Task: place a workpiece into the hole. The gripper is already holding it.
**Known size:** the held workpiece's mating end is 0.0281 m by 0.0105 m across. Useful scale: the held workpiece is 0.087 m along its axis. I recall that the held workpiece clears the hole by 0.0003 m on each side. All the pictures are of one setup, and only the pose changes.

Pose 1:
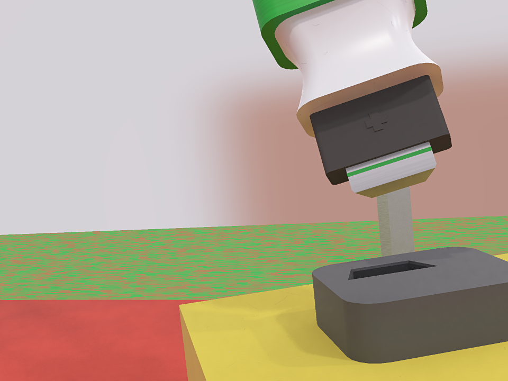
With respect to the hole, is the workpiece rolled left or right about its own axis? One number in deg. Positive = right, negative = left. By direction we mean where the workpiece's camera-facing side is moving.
-23.8

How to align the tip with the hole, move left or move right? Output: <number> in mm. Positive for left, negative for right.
5.5

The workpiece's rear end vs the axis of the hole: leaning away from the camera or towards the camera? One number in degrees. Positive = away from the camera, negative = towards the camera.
28.2

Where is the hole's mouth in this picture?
[386, 268]

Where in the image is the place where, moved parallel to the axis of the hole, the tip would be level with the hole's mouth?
[403, 268]

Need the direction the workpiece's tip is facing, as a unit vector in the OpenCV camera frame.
[0.21, 0.90, -0.37]

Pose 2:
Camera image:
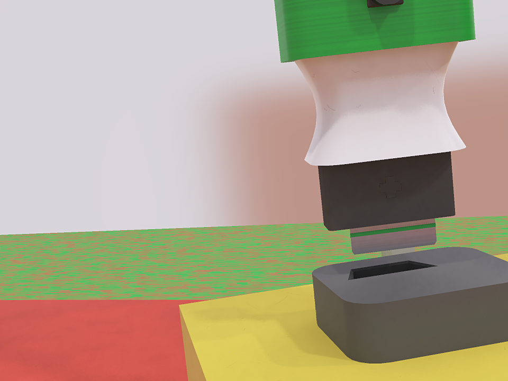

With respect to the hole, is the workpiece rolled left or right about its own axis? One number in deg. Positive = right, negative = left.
-7.6

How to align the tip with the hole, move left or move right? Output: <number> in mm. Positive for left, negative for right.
2.0

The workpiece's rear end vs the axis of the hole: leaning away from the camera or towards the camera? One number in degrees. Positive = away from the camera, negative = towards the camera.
-0.6

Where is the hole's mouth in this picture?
[386, 268]

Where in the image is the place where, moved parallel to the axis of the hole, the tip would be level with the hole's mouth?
[392, 267]

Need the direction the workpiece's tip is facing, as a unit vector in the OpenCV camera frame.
[0.11, 0.98, 0.15]

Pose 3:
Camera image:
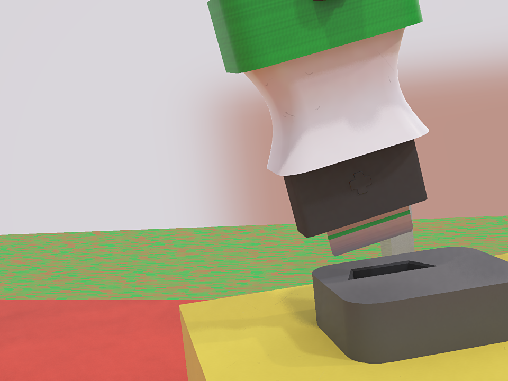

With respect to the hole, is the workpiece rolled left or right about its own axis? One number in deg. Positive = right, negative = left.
-0.3

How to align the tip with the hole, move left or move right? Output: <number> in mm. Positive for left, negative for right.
-5.1

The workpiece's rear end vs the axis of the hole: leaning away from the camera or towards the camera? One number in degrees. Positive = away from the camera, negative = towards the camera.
-5.7

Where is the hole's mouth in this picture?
[386, 268]

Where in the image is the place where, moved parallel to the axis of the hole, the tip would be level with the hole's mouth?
[371, 273]

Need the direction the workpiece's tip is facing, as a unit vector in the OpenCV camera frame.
[0.26, 0.94, 0.21]

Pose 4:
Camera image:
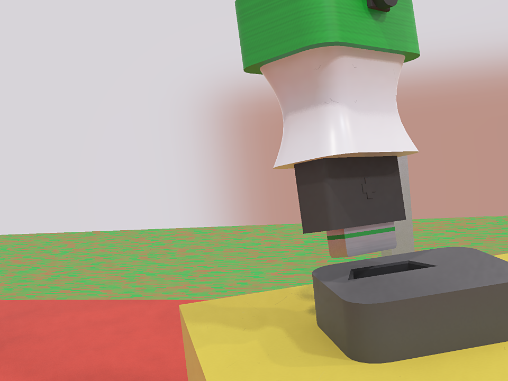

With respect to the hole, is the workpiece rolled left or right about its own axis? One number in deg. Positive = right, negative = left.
36.0

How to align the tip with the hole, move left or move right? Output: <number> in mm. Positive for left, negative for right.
-8.1

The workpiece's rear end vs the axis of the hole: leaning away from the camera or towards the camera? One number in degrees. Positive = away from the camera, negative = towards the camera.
10.8

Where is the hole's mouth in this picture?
[386, 268]

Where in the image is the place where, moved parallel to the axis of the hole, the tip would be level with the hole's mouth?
[362, 272]

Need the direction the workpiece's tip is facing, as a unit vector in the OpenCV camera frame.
[0.13, 0.99, -0.06]

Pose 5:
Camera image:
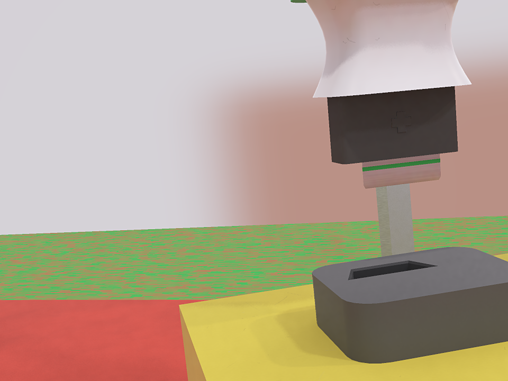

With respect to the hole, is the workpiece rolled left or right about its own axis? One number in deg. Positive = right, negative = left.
2.5

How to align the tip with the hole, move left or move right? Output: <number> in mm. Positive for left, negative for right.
5.6

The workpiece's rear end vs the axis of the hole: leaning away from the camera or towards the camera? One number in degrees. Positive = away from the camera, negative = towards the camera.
0.4

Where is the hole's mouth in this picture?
[386, 268]

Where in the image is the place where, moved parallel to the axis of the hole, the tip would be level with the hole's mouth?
[402, 259]

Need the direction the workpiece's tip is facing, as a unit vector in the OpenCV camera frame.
[0.09, 0.99, 0.13]

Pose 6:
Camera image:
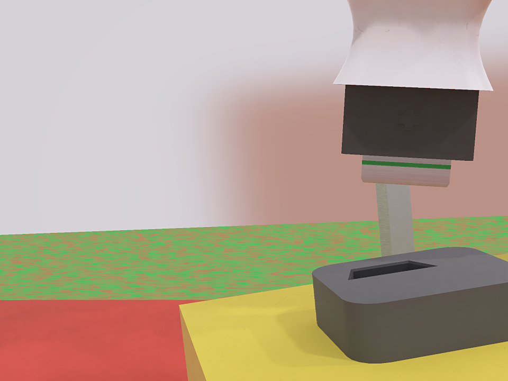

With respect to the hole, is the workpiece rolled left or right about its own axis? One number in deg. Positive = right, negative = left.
-19.5

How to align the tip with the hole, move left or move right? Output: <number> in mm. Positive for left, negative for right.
7.9

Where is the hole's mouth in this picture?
[386, 268]

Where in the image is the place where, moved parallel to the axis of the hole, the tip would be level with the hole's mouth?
[410, 265]

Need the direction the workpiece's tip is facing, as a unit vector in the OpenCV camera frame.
[-0.04, 0.99, 0.14]

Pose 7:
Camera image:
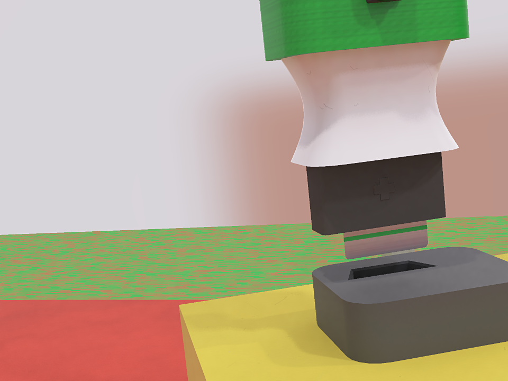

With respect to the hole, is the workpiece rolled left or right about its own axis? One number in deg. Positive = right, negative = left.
1.9

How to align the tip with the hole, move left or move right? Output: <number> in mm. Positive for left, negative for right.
-1.3

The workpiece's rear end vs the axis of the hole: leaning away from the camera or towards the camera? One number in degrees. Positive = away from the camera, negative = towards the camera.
0.0

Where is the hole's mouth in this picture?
[386, 268]

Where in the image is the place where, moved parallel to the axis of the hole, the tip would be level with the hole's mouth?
[383, 274]

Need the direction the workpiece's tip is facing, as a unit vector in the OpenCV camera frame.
[0.10, 0.99, 0.14]

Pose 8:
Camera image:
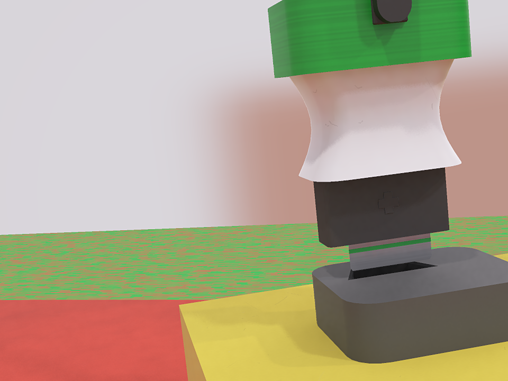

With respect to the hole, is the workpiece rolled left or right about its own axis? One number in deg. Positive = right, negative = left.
0.0

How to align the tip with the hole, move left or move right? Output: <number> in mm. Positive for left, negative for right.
0.0

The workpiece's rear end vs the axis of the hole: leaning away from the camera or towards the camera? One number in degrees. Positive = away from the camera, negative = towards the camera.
0.0

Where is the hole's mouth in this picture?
[386, 268]

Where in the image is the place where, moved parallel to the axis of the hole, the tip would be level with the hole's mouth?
[386, 268]

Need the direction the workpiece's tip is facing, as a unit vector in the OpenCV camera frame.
[0.10, 0.99, 0.14]
